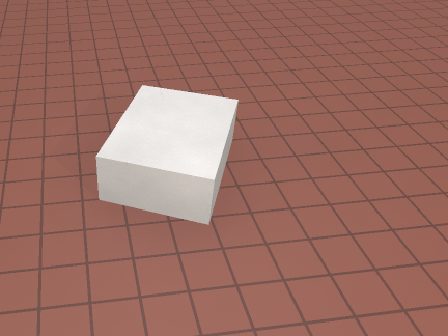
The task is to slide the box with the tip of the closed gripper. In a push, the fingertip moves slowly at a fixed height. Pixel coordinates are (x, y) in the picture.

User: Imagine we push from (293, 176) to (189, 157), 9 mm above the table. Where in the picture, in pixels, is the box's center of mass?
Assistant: (171, 147)

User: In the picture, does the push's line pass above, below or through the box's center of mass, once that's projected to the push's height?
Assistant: Through it

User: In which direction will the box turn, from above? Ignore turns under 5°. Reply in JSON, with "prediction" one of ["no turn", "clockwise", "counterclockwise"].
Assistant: {"prediction": "no turn"}
